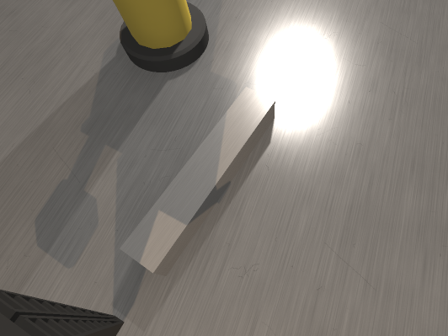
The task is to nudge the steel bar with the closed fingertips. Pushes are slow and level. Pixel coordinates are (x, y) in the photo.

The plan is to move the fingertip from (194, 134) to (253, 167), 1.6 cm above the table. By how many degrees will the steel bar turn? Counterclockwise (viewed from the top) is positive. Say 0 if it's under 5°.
-34
